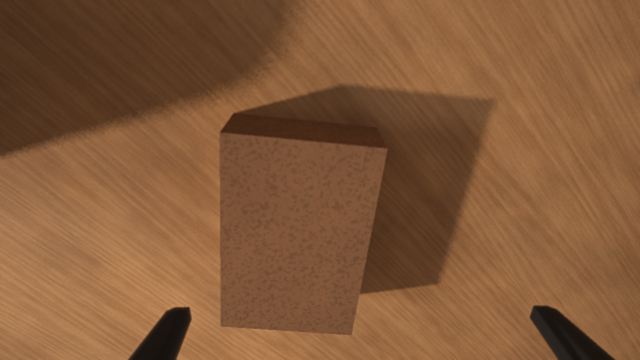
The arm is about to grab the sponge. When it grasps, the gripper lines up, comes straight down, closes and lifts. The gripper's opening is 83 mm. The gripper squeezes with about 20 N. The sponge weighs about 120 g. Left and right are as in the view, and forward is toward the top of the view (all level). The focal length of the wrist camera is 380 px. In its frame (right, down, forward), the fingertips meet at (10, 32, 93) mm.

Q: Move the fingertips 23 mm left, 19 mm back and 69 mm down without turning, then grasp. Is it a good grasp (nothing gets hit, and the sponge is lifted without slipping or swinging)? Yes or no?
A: Yes

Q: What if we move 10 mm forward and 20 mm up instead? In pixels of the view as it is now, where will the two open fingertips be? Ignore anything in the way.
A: (152, 350) and (596, 347)

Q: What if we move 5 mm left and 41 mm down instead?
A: (212, 223) and (455, 223)

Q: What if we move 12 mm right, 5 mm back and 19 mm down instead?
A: (252, 277) and (533, 276)

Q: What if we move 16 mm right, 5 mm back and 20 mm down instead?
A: (266, 273) and (543, 272)

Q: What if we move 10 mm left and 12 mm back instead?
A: (158, 346) and (481, 345)

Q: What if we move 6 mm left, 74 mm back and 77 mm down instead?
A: (245, 309) and (407, 308)

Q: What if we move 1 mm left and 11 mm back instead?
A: (195, 344) and (518, 342)
